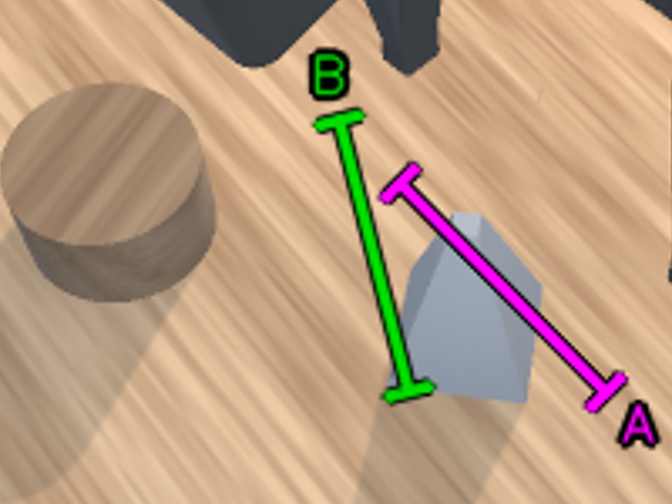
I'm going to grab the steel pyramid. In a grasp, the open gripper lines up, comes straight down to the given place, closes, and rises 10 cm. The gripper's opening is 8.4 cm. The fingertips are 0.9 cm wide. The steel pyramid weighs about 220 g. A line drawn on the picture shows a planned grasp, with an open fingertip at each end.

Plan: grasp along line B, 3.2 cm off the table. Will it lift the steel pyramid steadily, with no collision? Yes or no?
No
